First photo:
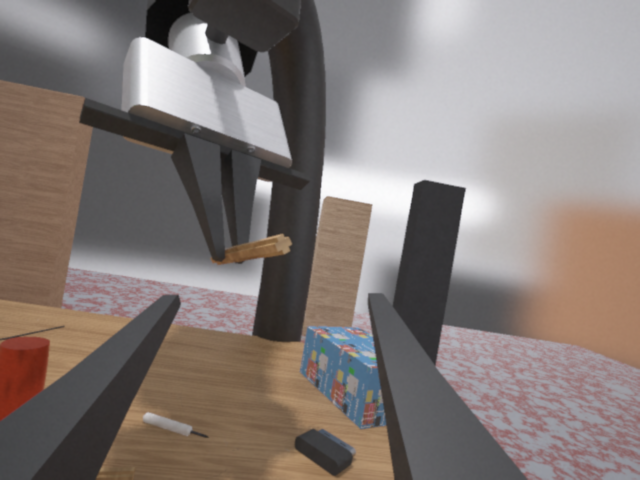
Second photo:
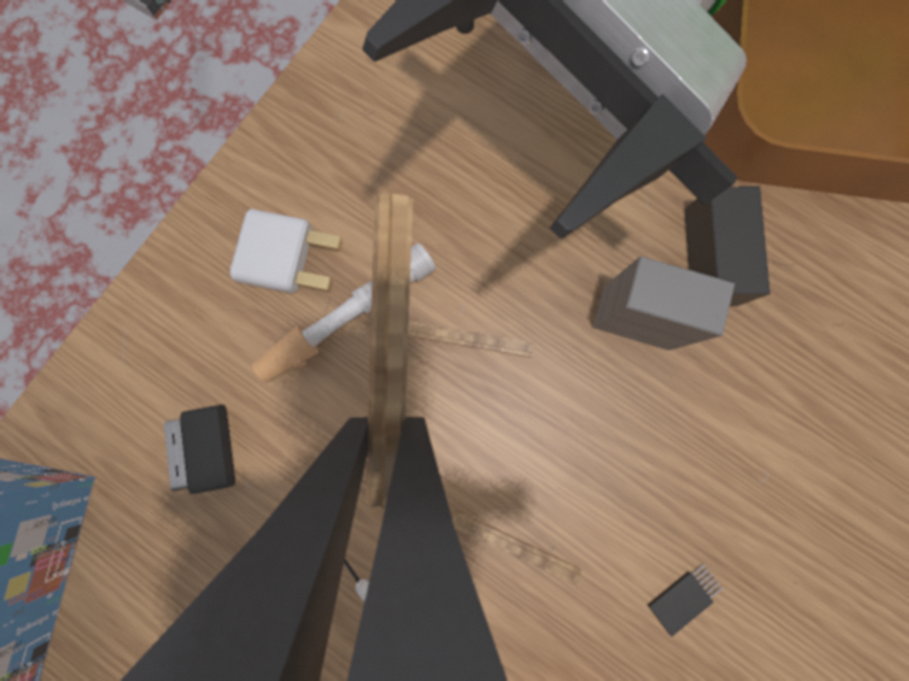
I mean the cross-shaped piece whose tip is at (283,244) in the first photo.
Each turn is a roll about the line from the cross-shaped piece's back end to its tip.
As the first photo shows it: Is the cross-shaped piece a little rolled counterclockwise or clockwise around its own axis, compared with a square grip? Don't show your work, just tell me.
counterclockwise
